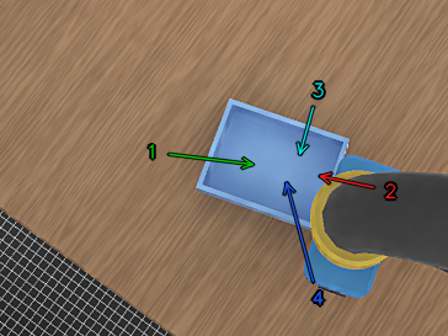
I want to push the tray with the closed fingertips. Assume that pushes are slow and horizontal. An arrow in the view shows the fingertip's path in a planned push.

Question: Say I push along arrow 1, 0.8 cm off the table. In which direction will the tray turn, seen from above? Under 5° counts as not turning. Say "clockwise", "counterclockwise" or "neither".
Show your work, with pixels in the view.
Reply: The push goes from (168, 154) to (252, 164).
In the view, it goes mostly right.
The center of mass is at (274, 166).
The push's line passes through the center of mass.
Pushing right, through the center of mass, slides it with almost no turn.
Answer: neither
